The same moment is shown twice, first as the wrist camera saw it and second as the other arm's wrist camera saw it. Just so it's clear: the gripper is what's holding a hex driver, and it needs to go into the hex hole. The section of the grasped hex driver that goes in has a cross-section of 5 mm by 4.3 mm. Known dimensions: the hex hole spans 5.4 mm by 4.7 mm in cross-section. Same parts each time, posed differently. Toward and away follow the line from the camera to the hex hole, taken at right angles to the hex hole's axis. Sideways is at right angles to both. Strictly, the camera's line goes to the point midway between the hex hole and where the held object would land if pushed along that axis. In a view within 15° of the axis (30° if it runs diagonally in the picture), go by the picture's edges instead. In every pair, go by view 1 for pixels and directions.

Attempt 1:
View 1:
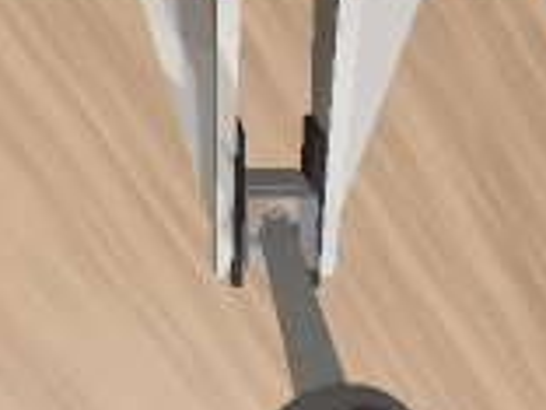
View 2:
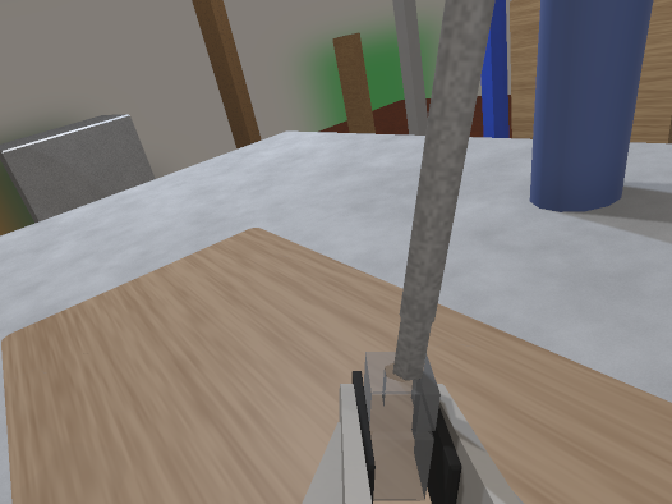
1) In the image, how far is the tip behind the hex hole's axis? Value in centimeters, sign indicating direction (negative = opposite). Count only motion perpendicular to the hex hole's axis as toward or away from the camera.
-0.08
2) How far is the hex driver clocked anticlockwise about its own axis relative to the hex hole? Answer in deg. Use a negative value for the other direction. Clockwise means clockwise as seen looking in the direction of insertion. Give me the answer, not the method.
-15.5
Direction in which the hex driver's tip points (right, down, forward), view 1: [0.01, -0.25, 0.97]

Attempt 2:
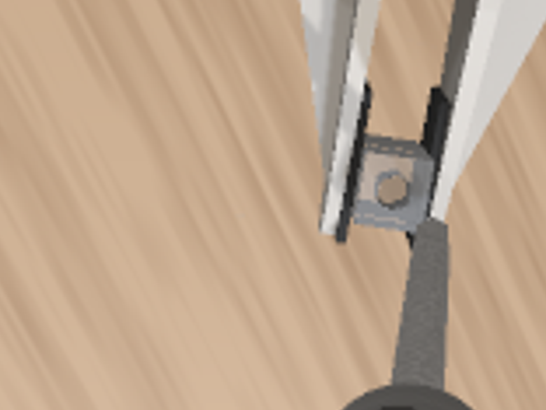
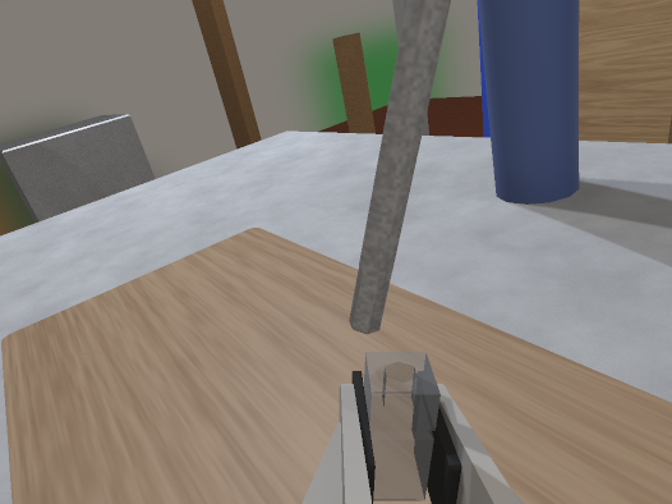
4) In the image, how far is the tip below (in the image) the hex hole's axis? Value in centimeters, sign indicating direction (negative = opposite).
0.47
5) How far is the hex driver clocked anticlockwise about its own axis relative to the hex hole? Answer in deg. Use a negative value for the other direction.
7.8
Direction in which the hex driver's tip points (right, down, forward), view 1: [0.21, -0.25, 0.95]

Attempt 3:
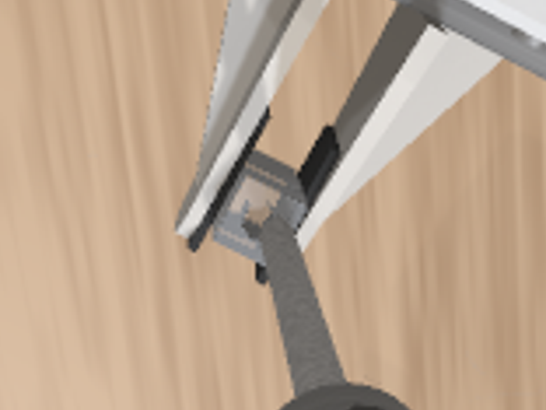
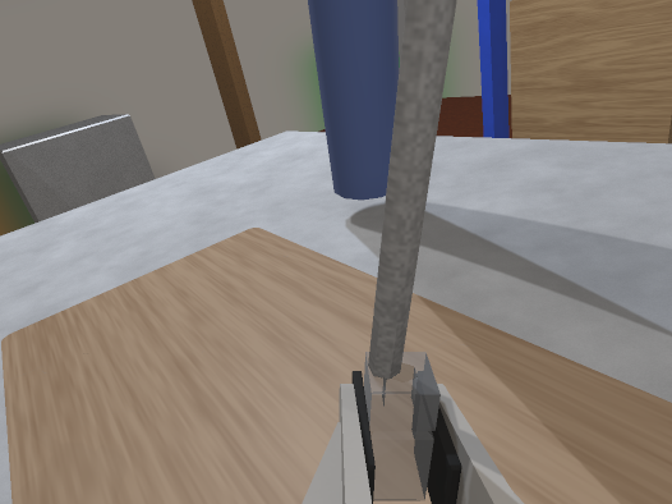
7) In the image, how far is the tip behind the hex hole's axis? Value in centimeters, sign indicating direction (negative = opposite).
0.17
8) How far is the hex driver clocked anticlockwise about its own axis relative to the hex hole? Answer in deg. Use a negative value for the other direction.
13.0
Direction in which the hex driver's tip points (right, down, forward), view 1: [0.01, -0.25, 0.97]
